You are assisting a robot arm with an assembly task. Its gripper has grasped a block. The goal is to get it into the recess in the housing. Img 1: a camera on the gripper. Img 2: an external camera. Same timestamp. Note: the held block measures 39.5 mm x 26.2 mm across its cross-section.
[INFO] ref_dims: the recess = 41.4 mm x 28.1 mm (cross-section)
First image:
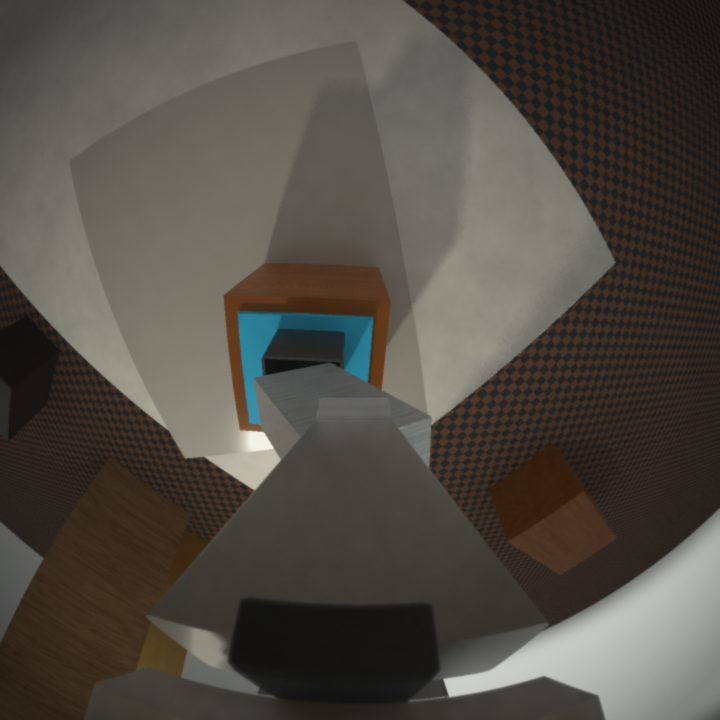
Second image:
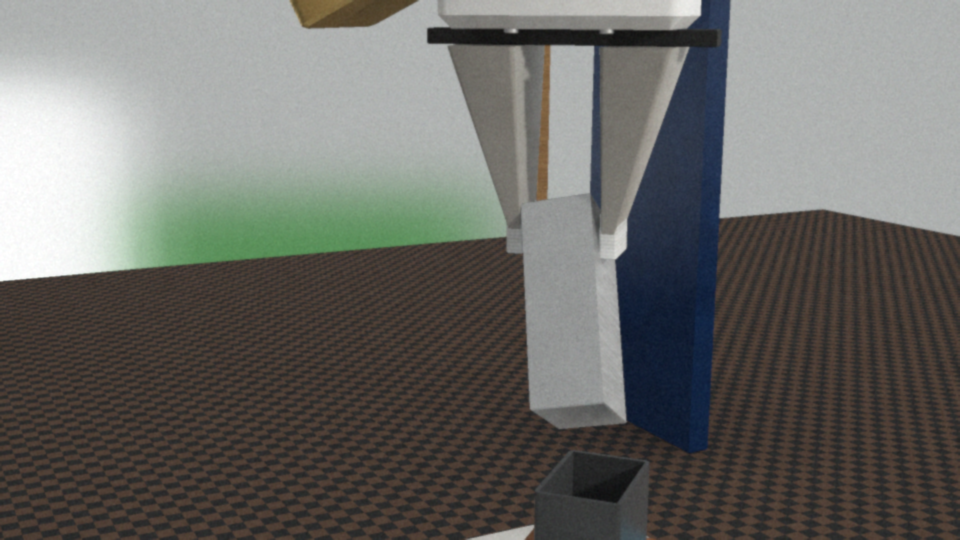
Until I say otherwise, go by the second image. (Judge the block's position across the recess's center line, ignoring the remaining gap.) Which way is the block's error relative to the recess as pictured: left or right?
Left
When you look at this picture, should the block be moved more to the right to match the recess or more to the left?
right
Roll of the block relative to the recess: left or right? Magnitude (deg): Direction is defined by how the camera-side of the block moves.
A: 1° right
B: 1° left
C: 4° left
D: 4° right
D
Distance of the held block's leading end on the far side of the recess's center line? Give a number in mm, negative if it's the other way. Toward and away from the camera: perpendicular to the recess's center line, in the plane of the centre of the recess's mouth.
1.4
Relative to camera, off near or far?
Far
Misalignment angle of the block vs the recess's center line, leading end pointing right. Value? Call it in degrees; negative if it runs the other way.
5
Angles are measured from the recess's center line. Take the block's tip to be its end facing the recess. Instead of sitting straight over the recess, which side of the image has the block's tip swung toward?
Right
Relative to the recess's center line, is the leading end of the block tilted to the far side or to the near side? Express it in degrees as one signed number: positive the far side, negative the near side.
-30
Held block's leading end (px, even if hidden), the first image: (295, 395)
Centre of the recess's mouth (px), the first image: (302, 382)
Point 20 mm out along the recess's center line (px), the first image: (297, 403)
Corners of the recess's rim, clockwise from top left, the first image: (264, 358), (340, 362), (338, 405), (267, 401)
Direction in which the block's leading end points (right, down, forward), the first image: [-0.48, -0.21, 0.85]
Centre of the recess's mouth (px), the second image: (594, 476)
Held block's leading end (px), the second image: (579, 416)
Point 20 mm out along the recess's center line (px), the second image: (595, 423)
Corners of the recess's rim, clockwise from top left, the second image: (573, 451), (645, 461), (617, 503), (539, 491)
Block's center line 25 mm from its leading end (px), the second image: (576, 349)
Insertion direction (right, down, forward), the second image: [-0.01, 0.98, 0.21]
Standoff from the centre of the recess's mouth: 21.8 mm
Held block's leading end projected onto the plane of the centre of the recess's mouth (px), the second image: (578, 473)
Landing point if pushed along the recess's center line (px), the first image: (301, 373)
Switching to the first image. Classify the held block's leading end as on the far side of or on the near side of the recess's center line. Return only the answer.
Near side
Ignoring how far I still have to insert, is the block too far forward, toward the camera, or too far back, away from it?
It's too far forward.
